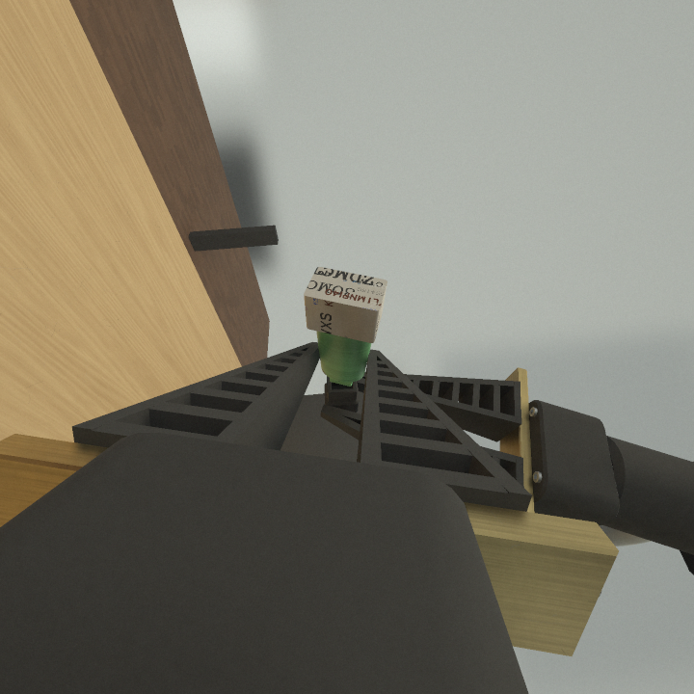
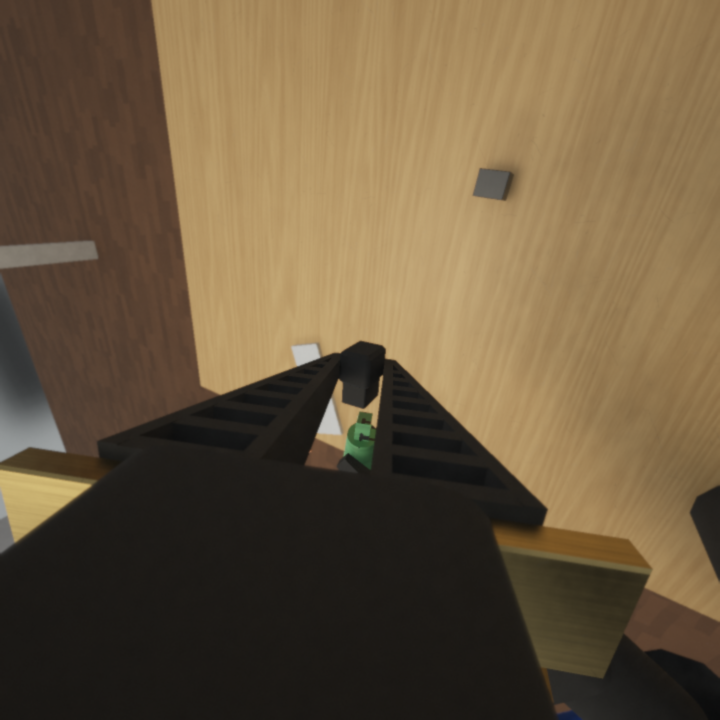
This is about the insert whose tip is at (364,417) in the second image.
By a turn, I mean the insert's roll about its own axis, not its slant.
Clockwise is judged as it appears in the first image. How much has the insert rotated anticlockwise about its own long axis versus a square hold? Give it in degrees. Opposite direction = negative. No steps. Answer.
-7
